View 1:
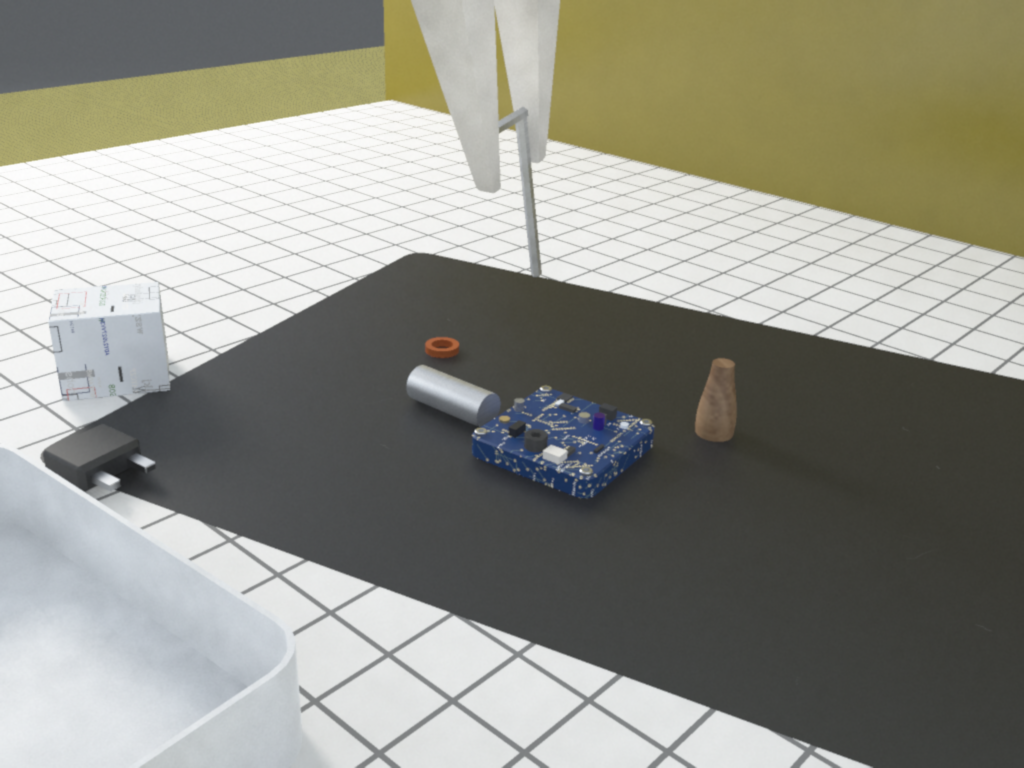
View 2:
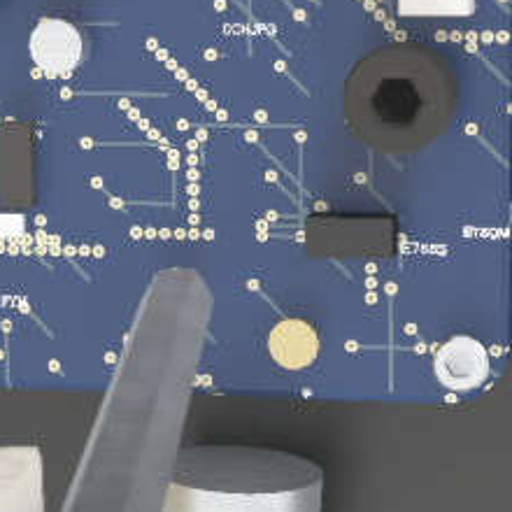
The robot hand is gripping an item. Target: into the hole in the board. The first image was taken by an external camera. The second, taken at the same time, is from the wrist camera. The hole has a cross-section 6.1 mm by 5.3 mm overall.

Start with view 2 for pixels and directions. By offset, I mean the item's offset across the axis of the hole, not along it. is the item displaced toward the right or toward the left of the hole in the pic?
toward the left
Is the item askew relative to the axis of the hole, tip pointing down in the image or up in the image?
up
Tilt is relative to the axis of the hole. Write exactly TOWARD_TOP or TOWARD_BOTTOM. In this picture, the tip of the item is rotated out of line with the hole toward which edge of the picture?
TOWARD_TOP
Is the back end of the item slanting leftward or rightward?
It slants rightward.
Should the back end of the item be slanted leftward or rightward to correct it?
It should be slanted leftward.
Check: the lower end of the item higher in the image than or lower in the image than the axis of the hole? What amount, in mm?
lower, 6 mm
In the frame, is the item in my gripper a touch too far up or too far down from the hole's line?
down
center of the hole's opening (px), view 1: (536, 434)
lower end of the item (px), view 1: (536, 274)
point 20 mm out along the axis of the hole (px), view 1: (538, 401)
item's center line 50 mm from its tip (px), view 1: (527, 183)
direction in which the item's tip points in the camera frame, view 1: [0.10, 0.83, 0.55]
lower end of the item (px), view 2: (178, 298)
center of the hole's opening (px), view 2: (395, 101)
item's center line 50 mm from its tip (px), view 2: (116, 497)
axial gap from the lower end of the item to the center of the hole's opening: 89 mm
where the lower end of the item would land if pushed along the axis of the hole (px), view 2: (372, 156)
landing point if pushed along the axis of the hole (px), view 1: (529, 428)
